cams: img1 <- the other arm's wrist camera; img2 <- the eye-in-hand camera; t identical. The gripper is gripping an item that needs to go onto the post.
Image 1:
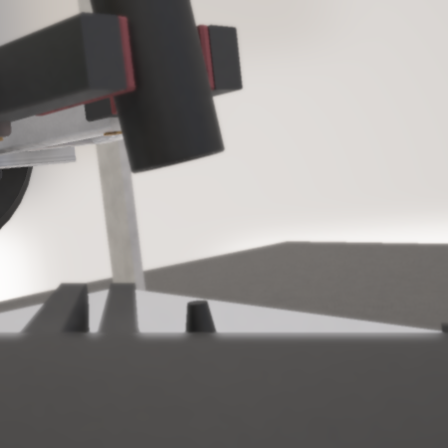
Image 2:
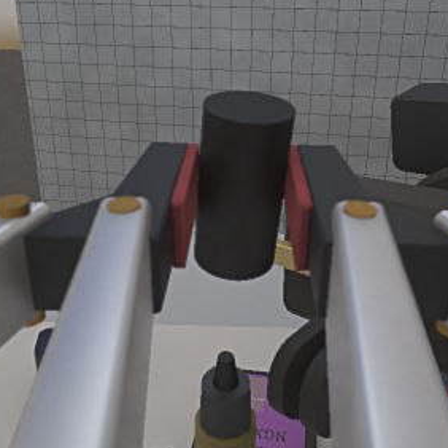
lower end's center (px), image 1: (178, 162)
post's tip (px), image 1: (197, 302)
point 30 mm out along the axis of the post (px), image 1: (178, 137)
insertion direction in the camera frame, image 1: [0.12, 0.99, 0.09]
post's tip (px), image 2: (226, 356)
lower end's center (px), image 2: (233, 256)
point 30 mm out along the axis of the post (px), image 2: (226, 238)
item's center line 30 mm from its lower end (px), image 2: (247, 122)
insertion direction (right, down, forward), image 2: [-0.01, 0.93, 0.37]
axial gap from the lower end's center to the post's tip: 25 mm
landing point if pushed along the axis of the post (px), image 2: (232, 354)
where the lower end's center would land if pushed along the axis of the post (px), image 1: (194, 304)

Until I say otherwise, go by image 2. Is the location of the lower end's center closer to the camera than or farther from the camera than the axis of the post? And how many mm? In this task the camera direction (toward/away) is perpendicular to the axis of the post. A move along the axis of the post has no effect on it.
farther, 1 mm

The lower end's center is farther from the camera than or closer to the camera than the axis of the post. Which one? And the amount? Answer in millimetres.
farther, 1 mm

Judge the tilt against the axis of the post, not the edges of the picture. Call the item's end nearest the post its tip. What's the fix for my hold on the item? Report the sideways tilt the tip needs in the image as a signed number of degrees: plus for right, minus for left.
4°

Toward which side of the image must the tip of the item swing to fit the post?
Right

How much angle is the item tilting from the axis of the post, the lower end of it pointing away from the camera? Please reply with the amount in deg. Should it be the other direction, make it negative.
5

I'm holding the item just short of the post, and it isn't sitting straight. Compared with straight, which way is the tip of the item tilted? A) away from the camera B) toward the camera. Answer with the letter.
A

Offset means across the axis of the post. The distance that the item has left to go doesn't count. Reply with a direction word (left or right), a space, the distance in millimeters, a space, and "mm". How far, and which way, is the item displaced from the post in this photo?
right 1 mm

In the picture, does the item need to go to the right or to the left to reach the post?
It needs to go to the left.

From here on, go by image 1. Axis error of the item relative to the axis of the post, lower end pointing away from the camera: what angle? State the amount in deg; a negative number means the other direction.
-1
